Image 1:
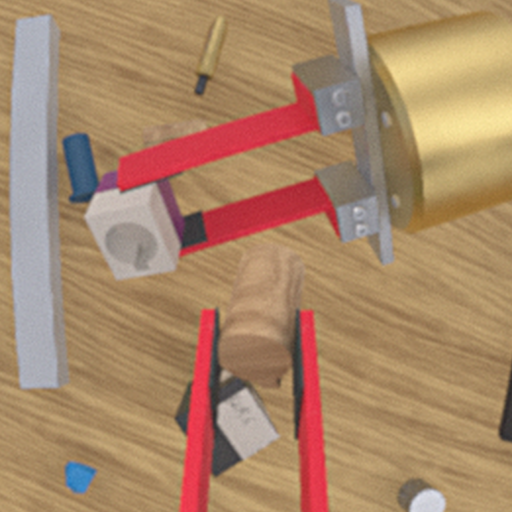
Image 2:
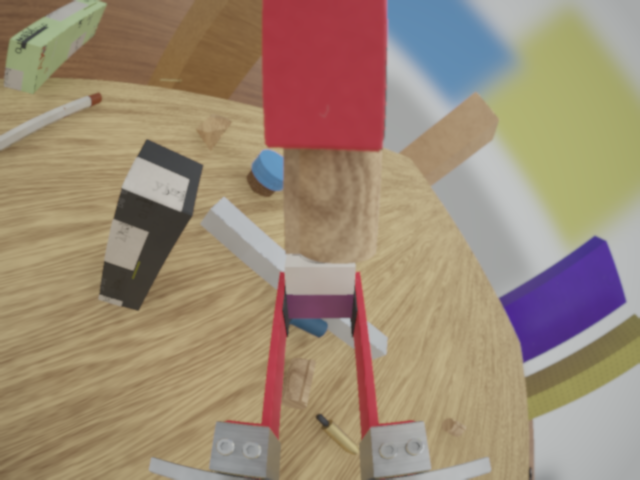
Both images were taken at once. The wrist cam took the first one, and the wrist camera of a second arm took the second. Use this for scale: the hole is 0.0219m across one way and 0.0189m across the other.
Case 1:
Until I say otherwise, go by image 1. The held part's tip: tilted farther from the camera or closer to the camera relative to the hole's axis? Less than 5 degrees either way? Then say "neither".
neither

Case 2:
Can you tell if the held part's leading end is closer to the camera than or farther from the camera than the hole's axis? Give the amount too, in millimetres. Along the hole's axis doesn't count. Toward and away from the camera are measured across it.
closer, 24.3 mm

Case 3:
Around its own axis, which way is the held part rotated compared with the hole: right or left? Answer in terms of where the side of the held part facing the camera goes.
left
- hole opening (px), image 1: (131, 244)
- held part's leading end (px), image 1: (272, 268)
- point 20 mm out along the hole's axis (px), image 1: (119, 283)
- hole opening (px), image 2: (319, 252)
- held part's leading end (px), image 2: (336, 248)
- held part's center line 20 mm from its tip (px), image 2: (339, 161)
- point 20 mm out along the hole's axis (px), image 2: (319, 210)
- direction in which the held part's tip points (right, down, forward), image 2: [-0.01, 0.95, 0.32]
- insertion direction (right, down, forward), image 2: [0.00, 0.89, 0.45]
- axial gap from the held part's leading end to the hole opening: 29.9 mm
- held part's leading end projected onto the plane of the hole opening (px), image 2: (333, 337)
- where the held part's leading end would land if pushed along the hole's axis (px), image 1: (271, 207)

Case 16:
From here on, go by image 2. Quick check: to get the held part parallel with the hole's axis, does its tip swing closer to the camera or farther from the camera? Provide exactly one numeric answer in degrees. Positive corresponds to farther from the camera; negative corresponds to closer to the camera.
9

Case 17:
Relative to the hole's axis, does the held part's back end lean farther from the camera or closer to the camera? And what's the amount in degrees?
farther, 9 degrees

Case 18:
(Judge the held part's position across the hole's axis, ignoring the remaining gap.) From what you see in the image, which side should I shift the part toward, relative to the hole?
The left

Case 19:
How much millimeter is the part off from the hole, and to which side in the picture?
5.1 mm to the right
